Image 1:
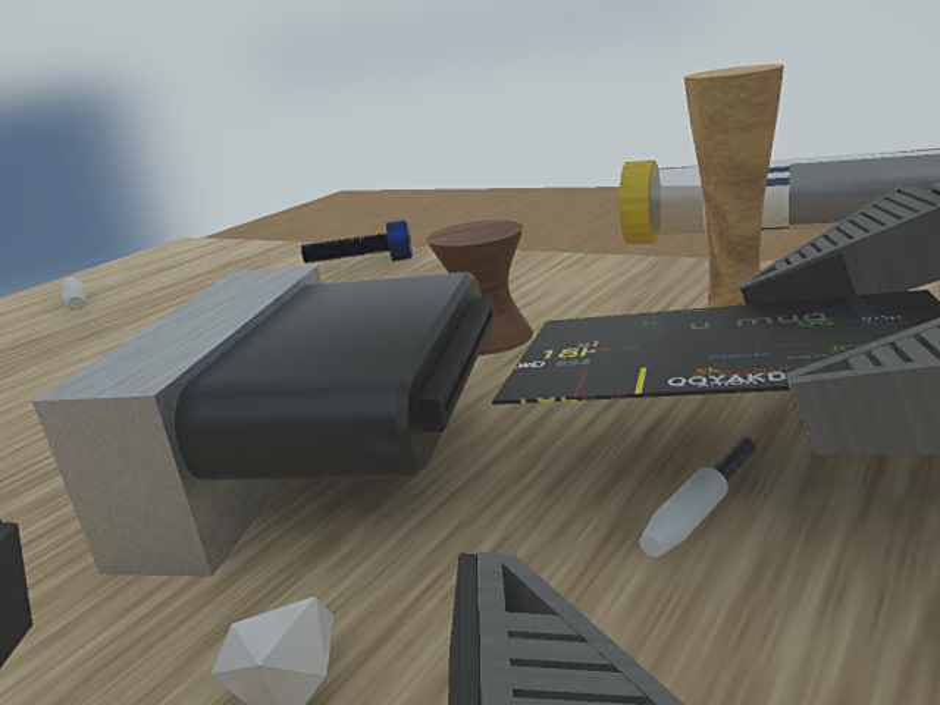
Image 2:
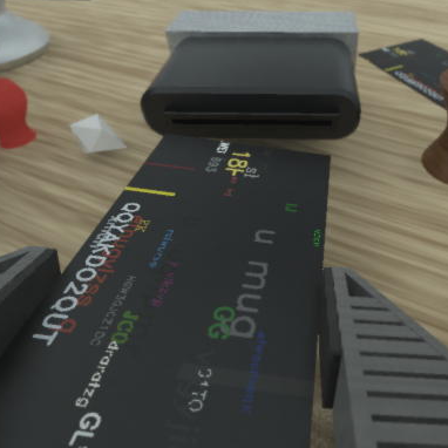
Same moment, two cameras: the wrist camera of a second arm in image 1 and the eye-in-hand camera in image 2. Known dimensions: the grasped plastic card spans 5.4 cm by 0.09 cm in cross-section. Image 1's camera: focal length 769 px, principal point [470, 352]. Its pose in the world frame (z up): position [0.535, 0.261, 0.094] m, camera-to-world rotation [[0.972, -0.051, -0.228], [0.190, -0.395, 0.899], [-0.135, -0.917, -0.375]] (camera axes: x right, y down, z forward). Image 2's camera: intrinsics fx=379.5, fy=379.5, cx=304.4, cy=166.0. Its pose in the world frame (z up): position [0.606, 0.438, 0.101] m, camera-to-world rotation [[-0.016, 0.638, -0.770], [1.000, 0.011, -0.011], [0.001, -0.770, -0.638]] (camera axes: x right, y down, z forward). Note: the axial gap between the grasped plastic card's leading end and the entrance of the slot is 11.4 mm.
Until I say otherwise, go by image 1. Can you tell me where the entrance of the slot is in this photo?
[472, 353]

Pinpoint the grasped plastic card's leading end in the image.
[522, 356]

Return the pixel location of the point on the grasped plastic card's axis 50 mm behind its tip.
[760, 340]

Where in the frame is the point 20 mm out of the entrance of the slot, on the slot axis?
[560, 349]

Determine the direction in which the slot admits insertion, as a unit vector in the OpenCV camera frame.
[-0.97, 0.05, 0.23]

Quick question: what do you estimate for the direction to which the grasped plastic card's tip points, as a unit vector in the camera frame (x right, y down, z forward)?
[-0.95, 0.07, 0.32]

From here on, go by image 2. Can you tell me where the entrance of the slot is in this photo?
[251, 122]

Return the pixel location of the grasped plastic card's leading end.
[247, 145]

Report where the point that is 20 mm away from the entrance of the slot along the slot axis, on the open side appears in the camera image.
[243, 158]

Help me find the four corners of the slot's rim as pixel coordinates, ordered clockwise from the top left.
[172, 118], [331, 120], [330, 125], [173, 123]

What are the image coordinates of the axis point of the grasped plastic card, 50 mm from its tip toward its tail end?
[198, 271]

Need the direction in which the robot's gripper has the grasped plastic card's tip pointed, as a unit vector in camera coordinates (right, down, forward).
[0.10, -0.59, 0.80]

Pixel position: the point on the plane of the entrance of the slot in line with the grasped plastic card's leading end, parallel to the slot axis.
[252, 125]

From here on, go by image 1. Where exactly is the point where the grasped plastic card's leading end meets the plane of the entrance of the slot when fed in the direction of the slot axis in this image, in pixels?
[472, 359]

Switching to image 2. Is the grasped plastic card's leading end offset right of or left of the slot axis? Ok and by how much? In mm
right, 0.4 mm

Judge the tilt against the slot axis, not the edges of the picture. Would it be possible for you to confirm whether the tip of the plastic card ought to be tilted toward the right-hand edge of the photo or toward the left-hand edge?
It ought to be tilted toward the left-hand edge.

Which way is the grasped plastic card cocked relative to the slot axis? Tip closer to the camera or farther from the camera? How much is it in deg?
farther, 1.8°

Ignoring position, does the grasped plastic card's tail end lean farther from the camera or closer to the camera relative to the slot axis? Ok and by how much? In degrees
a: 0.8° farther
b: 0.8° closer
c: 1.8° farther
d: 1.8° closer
d

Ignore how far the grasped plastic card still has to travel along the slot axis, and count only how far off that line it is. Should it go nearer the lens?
Yes

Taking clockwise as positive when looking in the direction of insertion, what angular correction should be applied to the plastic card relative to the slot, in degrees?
-4.9°

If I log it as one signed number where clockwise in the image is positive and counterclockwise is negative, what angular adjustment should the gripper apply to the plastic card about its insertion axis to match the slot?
-4.9°
